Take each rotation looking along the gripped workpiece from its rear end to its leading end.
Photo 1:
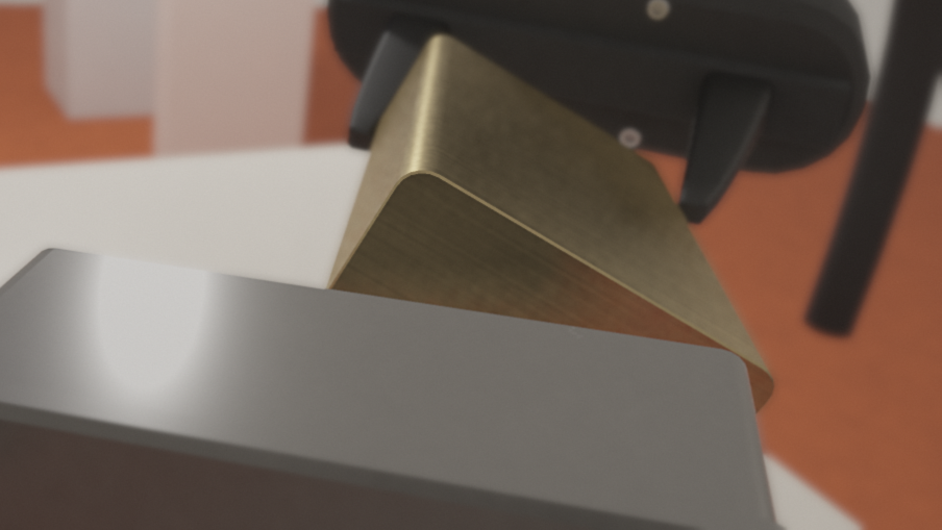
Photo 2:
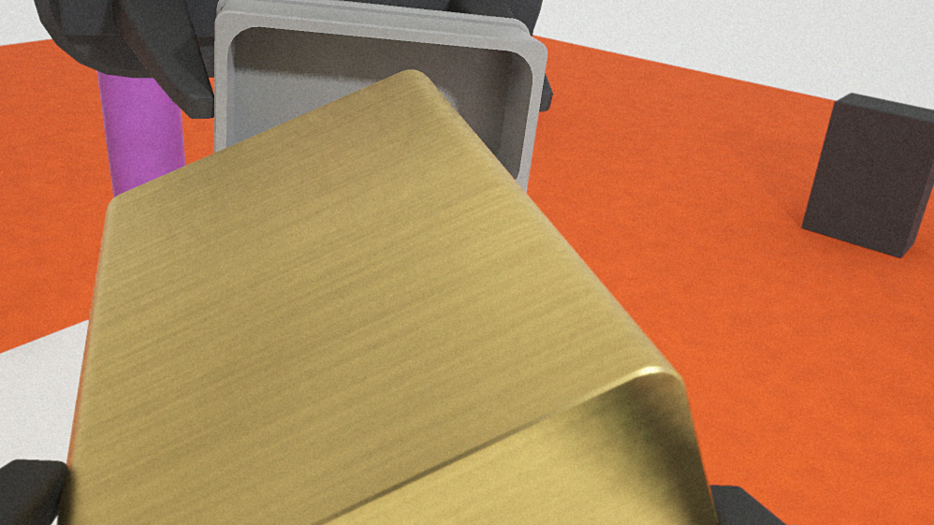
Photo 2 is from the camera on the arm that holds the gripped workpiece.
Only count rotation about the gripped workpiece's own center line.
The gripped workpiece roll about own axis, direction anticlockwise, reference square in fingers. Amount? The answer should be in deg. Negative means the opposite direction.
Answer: 24
